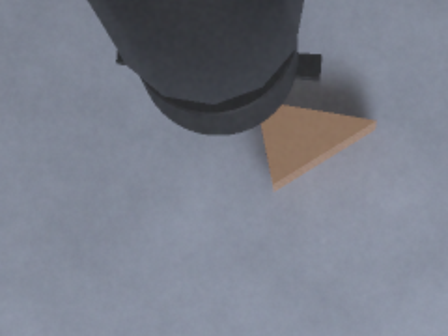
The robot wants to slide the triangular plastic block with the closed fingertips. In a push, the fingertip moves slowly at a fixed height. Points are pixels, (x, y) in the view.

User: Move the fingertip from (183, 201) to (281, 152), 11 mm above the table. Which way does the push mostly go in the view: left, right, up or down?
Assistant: right

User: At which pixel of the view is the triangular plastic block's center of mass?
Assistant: (302, 139)

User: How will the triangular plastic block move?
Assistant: It slides along with almost no turn.
